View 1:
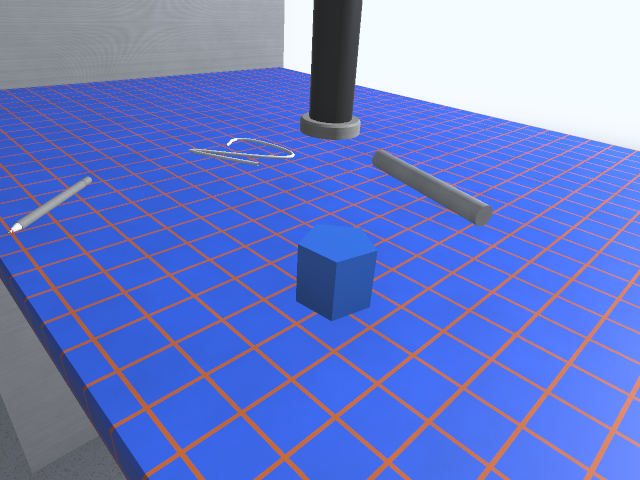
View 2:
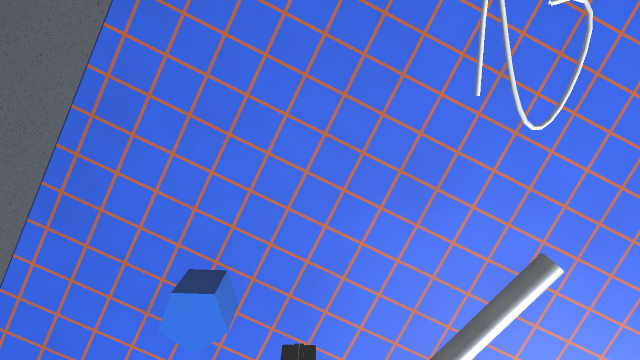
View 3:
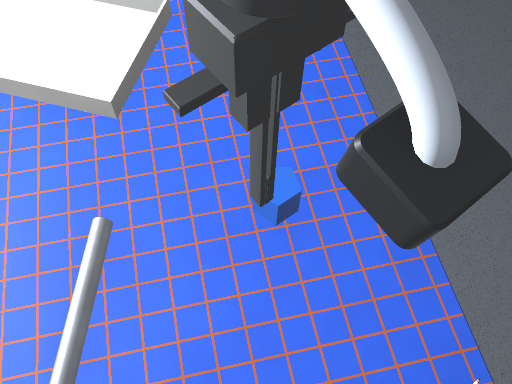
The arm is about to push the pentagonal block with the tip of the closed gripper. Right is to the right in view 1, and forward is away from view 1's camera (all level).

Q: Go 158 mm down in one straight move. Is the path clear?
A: Yes
